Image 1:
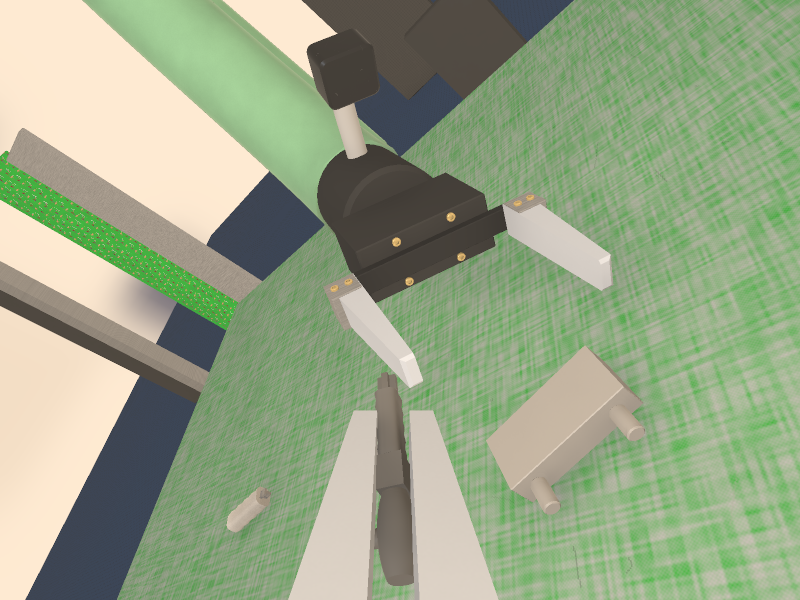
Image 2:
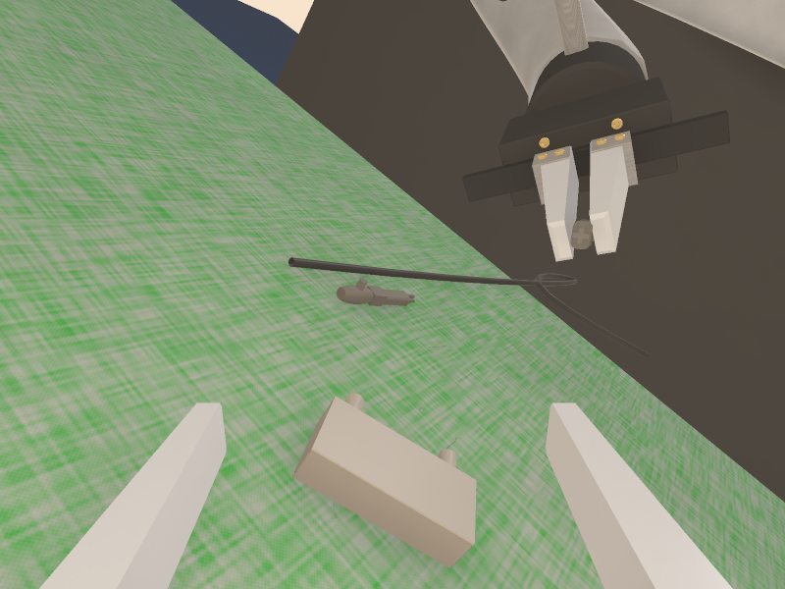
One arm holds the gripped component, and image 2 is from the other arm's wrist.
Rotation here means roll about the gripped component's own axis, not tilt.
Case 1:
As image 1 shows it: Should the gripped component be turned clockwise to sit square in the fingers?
yes

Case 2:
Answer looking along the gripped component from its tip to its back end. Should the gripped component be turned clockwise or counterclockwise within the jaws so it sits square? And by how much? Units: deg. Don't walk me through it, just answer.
counterclockwise, 18°

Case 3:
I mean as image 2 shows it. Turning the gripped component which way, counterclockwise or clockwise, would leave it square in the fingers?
counterclockwise

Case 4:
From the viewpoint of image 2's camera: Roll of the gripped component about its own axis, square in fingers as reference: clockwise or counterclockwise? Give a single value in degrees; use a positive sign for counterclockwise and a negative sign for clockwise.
-18
